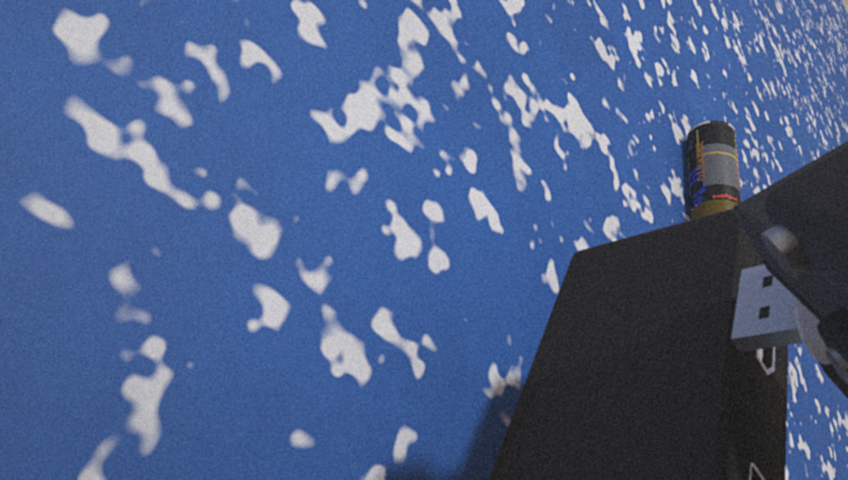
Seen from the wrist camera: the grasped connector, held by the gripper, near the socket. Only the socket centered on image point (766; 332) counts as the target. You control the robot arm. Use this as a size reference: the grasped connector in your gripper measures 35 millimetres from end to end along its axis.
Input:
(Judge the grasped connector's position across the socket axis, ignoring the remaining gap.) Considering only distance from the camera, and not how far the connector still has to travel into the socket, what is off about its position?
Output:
It is too close to the camera

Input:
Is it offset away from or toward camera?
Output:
Toward

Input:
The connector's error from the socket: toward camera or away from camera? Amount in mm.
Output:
Toward camera, 16 mm.

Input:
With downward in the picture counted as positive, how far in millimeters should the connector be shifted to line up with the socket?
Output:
+3 mm

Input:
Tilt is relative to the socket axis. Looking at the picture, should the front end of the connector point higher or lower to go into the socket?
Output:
higher

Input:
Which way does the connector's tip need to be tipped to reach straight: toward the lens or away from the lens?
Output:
Toward the lens, by 4°.

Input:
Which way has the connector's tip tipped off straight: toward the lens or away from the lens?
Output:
Away from the lens, by 4°.

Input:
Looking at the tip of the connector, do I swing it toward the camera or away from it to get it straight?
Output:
Toward
